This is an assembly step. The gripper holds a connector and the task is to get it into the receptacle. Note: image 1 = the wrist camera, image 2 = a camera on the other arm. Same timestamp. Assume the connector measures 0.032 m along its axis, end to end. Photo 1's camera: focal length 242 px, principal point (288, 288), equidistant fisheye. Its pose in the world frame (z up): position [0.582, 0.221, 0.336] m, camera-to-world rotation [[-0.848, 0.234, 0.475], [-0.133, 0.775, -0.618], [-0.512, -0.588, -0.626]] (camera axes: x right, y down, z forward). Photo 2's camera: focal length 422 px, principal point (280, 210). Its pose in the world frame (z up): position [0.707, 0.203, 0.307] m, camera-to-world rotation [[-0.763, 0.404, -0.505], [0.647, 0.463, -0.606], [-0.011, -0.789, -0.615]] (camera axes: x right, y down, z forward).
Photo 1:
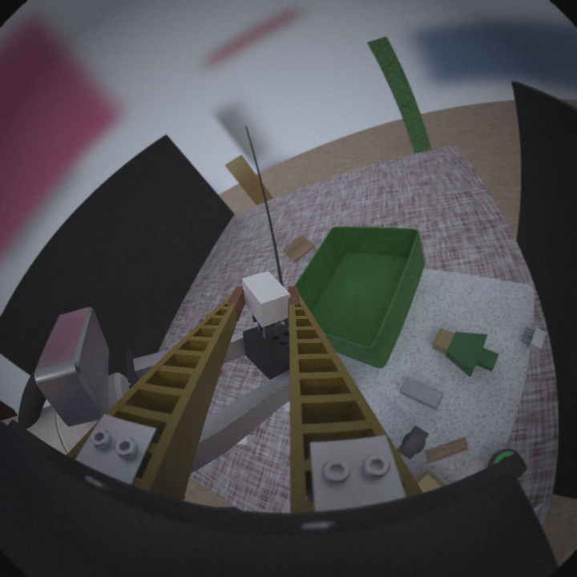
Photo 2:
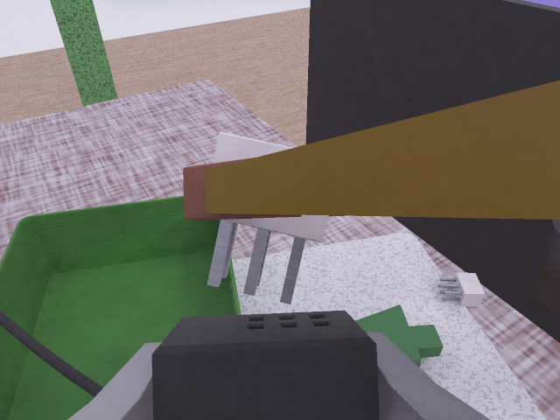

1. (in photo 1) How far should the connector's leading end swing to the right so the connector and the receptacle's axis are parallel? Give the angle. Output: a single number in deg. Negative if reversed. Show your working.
Leading end at (266, 326)
30 mm back along its center line: (265, 288)
If it were straight, that would be at (264, 281)
The difference has a component of 1.6 px to the right
At about 1.77 px/mm, that's 1.6 / 1.77 = 0.9 mm
Its rear end leans asin(0.9 / 30) = 2° that way, so its leading end points to the left
Answer: 2

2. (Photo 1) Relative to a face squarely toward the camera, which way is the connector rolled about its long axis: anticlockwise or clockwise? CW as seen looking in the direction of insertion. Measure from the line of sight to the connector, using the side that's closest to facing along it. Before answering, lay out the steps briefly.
Across its leading end, its midline runs from (258, 329) to (273, 324)
Square to the camera, that would run from (257, 327) to (274, 326)
So it's rolled about 26° anticlockwise
Answer: anticlockwise

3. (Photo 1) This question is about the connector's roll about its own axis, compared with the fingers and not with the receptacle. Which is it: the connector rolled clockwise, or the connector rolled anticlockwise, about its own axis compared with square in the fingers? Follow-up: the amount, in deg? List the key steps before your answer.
Across its leading end, its midline runs from (258, 329) to (273, 324)
Square in the fingers, that would run from (257, 326) to (274, 327)
So it's rolled about 31° anticlockwise
Answer: anticlockwise, 31°

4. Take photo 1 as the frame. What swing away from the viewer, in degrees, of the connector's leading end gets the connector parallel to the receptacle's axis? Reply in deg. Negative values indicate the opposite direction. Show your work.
Leading end at (266, 326)
30 mm back along its center line: (265, 288)
If it were straight, that would be at (264, 281)
The difference has a component of 5.1 px toward the viewer
At about 0.63 px/mm, that's 5.1 / 0.63 = 8.1 mm
Its rear end leans asin(8.1 / 30) = 16° that way, so its leading end points away from the viewer
Answer: -16

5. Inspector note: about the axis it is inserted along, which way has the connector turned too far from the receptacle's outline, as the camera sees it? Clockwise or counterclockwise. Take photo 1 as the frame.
clockwise

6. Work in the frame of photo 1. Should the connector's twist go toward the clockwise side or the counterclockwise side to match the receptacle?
counterclockwise

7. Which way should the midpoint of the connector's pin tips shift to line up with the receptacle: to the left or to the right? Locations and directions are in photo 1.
right
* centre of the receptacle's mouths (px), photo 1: (288, 340)
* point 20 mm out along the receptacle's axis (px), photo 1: (288, 313)
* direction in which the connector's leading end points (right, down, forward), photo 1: [-0.04, 0.80, 0.60]
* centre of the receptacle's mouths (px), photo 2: (287, 321)
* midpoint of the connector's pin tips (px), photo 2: (251, 288)
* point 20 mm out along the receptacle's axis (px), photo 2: (285, 241)
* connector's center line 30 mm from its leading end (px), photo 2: (280, 157)
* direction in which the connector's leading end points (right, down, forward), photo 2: [-0.22, 0.97, 0.10]
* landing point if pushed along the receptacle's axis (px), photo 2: (253, 334)
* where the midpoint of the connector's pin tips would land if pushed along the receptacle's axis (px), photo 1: (266, 340)

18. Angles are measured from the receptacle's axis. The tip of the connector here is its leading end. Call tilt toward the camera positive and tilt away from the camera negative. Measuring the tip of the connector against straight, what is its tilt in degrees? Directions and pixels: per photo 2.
-7°

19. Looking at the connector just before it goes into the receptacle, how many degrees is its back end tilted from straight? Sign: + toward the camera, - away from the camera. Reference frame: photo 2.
+7°

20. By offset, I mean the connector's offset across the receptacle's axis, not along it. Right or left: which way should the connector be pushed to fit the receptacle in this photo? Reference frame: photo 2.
It should be pushed to the right.

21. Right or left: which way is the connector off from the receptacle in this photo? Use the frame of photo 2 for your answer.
It's off to the left.

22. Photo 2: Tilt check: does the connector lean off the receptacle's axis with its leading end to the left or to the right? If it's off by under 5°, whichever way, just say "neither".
left

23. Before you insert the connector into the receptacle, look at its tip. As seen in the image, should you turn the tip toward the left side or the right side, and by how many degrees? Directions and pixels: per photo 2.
The right side, 14 degrees
